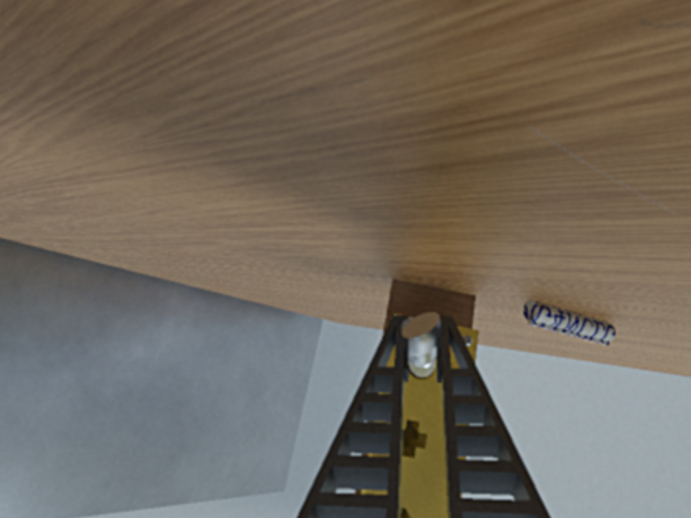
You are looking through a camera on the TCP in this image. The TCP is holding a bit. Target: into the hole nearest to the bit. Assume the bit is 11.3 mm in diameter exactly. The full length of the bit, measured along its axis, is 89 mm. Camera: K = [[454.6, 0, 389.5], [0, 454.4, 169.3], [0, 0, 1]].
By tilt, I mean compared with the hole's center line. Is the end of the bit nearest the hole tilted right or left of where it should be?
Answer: right
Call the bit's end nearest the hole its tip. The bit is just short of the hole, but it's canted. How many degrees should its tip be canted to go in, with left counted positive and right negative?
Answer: +9°
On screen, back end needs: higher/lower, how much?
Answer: Lower, 8°
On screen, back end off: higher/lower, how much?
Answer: Higher, 8°
